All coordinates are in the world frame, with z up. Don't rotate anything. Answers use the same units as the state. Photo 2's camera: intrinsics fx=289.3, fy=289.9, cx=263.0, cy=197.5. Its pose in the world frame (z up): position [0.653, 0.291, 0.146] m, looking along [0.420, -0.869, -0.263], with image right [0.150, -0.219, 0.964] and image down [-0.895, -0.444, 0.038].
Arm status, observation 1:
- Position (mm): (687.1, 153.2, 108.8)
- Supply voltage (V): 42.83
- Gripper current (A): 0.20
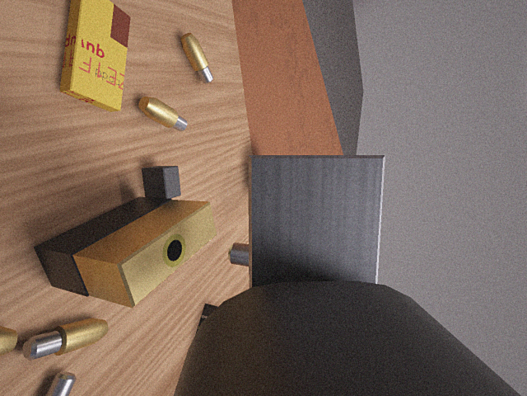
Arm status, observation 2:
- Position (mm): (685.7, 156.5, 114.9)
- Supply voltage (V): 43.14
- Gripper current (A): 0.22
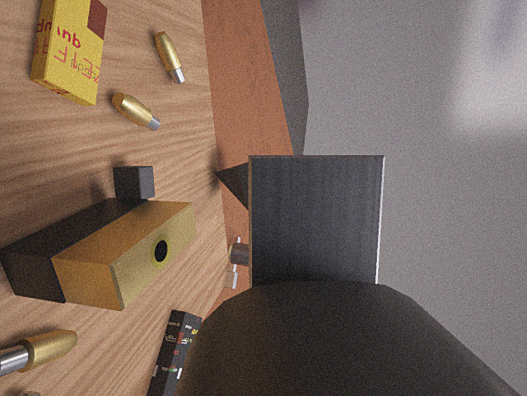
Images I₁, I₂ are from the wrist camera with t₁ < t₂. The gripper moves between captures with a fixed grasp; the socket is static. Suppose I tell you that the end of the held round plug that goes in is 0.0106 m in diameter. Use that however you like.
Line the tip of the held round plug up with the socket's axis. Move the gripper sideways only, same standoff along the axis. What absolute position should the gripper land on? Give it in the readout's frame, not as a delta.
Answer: (681.3, 163.7, 114.9)
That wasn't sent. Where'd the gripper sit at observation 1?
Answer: (687.1, 153.2, 108.8)
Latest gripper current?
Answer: 0.22 A
